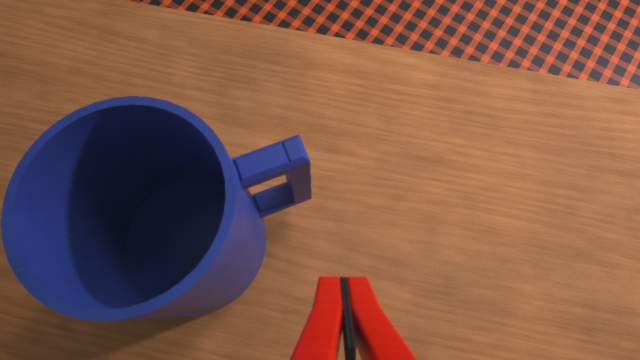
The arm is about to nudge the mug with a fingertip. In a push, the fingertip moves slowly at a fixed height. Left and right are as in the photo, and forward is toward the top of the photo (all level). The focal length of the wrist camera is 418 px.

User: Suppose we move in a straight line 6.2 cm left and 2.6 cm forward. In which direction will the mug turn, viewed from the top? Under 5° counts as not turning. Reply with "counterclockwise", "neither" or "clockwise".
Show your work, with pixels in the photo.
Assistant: The push goes from (343, 288) to (182, 220).
In the photo, it goes mostly left.
The center of mass is at (184, 223). Projected to the push's height, it's at (159, 207).
The push's line passes through the center of mass.
Pushing left, through the center of mass, slides it with almost no turn.
Answer: neither
